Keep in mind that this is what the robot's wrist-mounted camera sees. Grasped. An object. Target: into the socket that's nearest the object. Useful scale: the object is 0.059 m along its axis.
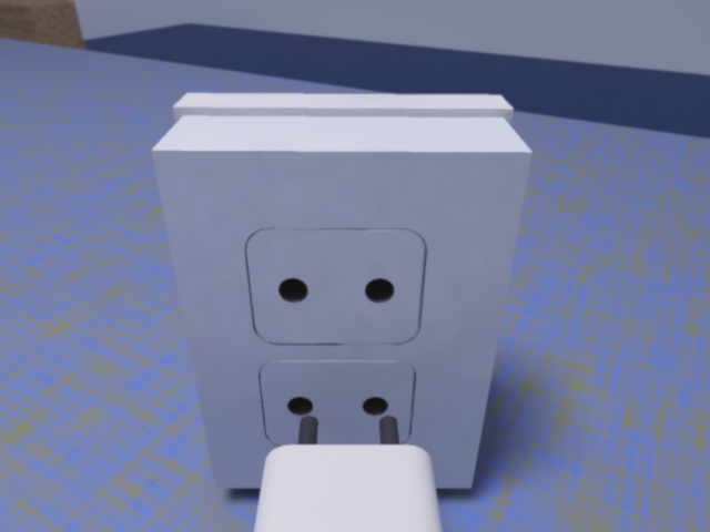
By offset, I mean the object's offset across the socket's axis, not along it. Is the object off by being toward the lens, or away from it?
Toward the lens, 2.2 mm.
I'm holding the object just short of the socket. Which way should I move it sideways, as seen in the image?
Left.
